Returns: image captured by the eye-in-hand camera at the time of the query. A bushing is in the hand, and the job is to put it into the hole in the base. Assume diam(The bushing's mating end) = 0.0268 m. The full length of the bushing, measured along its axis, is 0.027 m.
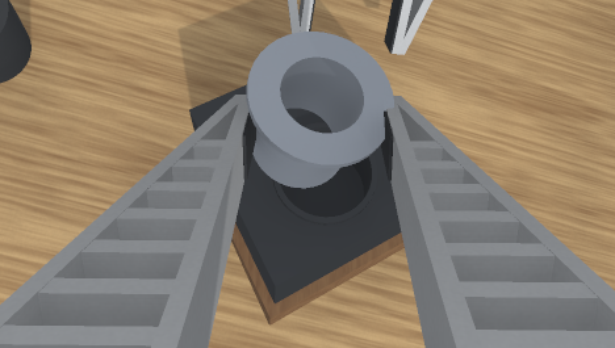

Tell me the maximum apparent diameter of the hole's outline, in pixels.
94
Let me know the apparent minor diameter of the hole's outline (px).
88
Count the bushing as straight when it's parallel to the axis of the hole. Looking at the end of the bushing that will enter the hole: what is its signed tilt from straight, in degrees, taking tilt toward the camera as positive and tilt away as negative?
2°
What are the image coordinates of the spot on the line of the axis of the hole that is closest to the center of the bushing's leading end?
(330, 147)
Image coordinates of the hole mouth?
(325, 170)
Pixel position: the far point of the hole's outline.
(331, 128)
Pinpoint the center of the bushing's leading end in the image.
(298, 141)
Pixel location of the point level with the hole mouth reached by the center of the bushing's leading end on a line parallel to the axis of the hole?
(296, 164)
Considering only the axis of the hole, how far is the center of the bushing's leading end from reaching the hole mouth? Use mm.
17.1 mm
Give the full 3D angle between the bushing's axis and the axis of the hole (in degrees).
10
